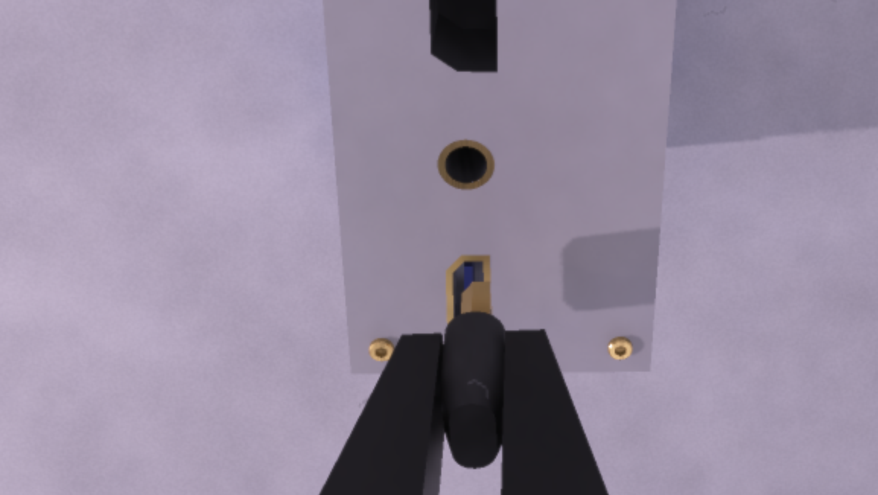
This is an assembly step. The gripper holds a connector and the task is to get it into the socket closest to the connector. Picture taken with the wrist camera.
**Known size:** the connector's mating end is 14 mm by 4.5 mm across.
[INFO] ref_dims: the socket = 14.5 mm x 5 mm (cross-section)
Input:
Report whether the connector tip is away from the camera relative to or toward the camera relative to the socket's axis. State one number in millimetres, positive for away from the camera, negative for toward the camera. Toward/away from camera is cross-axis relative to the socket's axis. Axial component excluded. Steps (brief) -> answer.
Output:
Tip at (478, 317), socket at (468, 298)
Gap along the axis ≈ 8.6 mm
Pushed straight in, it lands at (479, 285)
Its miss has a component of 12.7 px toward the camera
Scale that way ≈ 5.02 px/mm
Offset = 12.7 / 5.02 = 2.5 mm
Final answer: -2.5

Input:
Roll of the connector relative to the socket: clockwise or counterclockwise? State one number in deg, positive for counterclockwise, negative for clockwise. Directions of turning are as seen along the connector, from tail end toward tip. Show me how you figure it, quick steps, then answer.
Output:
Across its tip, its midline runs from (463, 318) to (492, 317)
Matched to the socket, that would run from (463, 317) to (492, 317)
So it's rolled about 2° counterclockwise
Final answer: 2

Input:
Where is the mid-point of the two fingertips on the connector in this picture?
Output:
(476, 363)

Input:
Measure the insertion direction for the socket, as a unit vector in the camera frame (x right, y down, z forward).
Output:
[-0.04, -0.43, 0.90]

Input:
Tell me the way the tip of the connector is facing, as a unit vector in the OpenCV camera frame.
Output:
[-0.05, -0.43, 0.90]

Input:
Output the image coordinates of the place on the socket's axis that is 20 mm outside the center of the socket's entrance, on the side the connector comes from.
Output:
(463, 378)

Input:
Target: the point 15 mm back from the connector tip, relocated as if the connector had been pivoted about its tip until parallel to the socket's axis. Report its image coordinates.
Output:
(474, 381)
